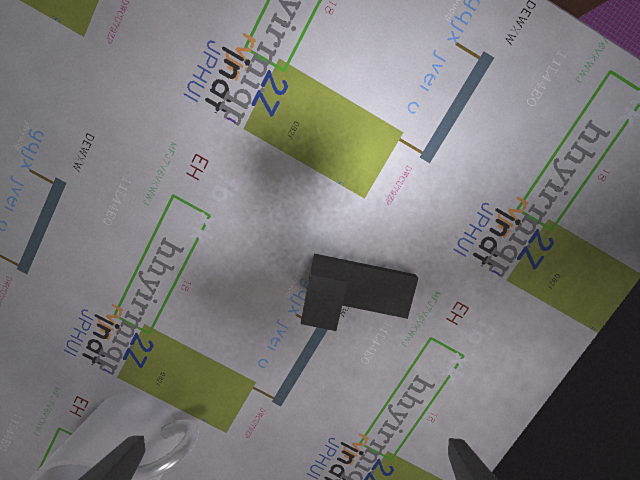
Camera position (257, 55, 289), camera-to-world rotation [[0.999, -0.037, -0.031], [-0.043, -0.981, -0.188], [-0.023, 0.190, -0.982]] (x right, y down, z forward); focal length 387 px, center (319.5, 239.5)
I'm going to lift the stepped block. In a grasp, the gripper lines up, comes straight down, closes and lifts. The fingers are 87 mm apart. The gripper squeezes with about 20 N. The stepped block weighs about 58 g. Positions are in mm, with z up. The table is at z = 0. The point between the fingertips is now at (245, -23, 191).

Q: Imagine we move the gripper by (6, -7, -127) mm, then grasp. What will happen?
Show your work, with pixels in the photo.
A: Open fingertips: (252, 307) and (394, 307)
Their height above the table: 65 mm
Way in: clear.
Between the pads: nothing. They close 5 mm short of it.
Answer: The fingers miss it, and close on air.

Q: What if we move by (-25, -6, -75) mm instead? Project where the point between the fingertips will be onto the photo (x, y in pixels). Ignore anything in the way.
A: (257, 346)

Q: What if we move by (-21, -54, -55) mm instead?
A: (265, 463)
